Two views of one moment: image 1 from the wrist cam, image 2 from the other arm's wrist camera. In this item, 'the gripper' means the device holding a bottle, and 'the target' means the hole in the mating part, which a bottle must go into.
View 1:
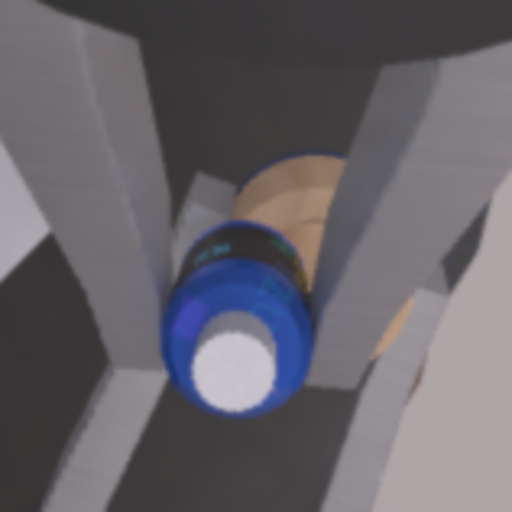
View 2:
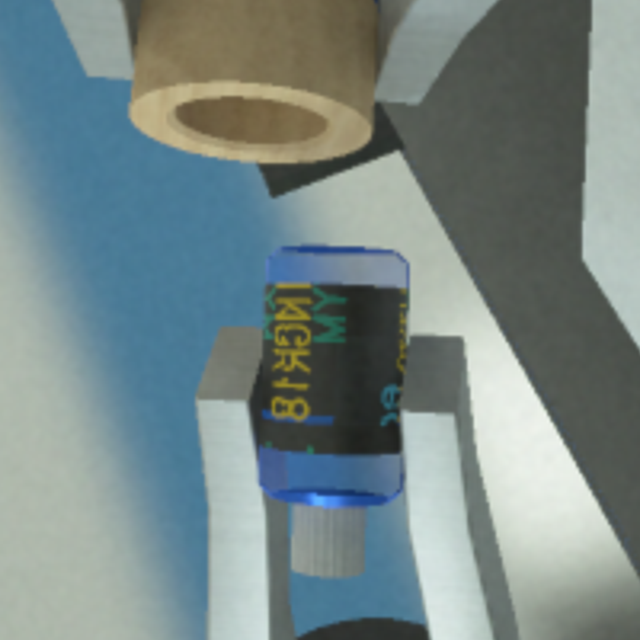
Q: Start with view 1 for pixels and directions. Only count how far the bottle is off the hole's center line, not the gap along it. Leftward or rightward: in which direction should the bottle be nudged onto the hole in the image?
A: Rightward
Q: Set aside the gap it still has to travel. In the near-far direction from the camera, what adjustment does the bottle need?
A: Move it farther from the camera.
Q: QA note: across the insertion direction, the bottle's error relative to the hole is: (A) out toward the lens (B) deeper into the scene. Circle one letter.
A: A
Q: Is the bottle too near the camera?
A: Yes
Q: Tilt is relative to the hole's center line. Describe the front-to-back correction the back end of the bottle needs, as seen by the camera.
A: Leaning away from the camera
